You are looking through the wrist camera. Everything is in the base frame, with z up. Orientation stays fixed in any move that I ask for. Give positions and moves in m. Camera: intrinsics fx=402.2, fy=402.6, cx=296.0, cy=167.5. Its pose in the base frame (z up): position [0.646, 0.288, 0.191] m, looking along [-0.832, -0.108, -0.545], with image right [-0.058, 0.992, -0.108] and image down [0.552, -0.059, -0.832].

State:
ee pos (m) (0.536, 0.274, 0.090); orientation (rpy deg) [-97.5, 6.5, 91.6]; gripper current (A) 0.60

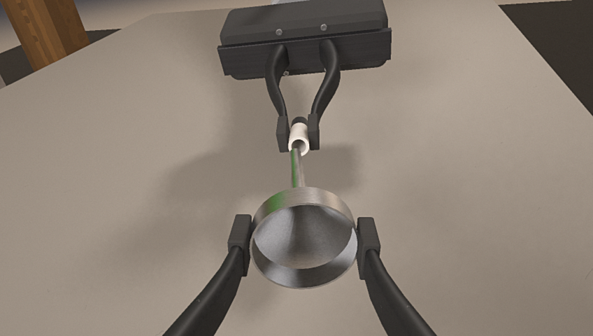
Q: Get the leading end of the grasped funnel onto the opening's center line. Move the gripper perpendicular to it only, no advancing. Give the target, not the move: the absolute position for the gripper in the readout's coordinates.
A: (0.537, 0.275, 0.086)
